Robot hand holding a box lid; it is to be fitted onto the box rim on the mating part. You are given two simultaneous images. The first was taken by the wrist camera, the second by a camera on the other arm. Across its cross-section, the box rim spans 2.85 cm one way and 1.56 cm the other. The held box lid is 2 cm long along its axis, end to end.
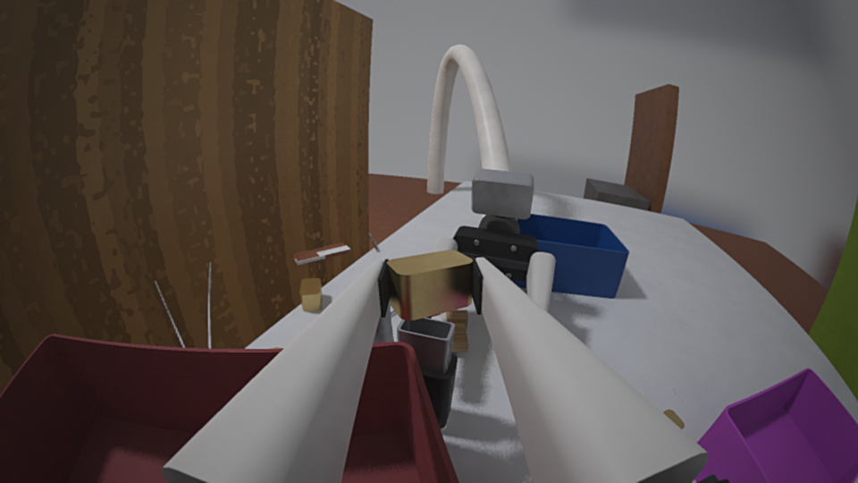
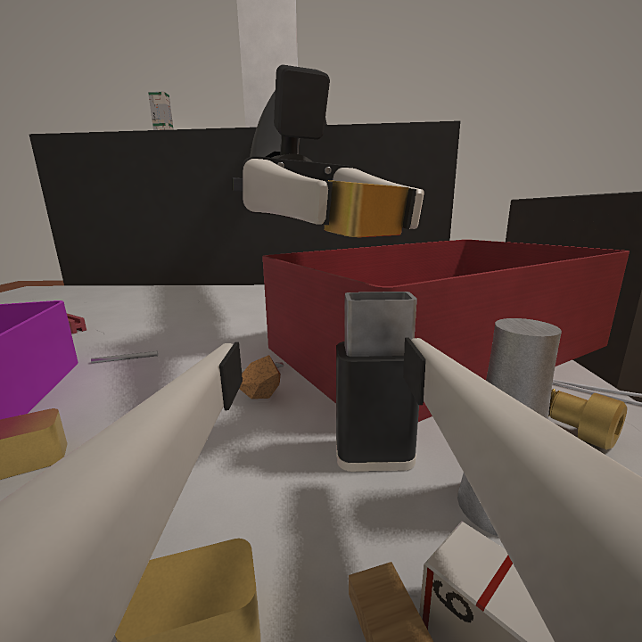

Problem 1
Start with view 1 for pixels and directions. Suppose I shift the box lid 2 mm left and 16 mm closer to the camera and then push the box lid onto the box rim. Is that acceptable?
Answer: No. That move goes the wrong way. Swing the box lid's tail end 4° right and 6° closer to the camera, pivoting on its leading end. Turn it 40° clockwise, as seen from its tail end. Shift the box lid 2 mm left and 16 mm farther from the camera. Then slide it straight on.

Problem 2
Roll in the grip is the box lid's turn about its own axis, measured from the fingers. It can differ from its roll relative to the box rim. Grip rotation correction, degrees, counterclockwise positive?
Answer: -24°

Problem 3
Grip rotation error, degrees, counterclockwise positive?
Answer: +24°

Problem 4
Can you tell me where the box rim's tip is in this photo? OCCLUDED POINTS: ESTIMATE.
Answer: (426, 326)

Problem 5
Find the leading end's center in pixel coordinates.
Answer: (430, 303)

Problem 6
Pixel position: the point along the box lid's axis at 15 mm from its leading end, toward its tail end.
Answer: (430, 272)

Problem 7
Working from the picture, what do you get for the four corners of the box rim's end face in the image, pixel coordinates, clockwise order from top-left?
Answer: (405, 313), (455, 323), (449, 341), (395, 329)

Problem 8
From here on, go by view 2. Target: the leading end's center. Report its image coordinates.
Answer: (363, 232)

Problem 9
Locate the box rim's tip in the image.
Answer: (379, 295)

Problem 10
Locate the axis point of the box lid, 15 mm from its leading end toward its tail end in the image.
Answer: (367, 196)

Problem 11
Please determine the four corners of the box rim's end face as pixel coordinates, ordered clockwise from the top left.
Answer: (344, 292), (408, 291), (418, 299), (347, 301)

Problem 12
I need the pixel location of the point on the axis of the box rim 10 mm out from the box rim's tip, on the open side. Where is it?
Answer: (380, 272)

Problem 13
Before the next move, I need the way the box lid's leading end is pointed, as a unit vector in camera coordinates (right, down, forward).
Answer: [-0.08, 0.92, 0.38]

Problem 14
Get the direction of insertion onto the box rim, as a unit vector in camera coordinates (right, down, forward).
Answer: [0.02, 0.95, 0.30]

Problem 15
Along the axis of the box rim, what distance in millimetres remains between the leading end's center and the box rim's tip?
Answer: 25 mm

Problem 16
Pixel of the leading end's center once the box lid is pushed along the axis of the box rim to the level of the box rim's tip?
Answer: (362, 288)

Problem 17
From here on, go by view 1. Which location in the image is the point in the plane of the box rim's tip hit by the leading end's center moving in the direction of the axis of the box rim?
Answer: (428, 346)

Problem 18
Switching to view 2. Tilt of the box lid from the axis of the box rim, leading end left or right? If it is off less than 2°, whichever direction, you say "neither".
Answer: Left

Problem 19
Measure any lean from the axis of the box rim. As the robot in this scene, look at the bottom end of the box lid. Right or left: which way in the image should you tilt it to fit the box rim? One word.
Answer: right
